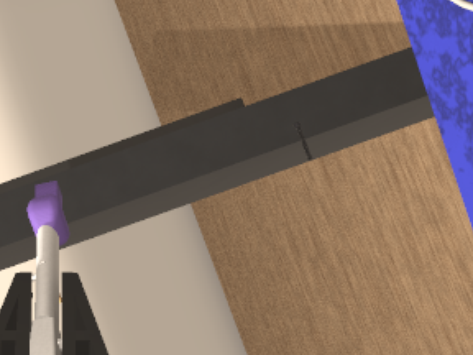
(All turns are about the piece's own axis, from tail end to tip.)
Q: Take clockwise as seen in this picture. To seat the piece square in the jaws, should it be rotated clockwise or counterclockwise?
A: Clockwise

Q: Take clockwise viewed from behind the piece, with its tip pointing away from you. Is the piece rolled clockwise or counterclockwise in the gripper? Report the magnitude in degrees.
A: 15° counterclockwise
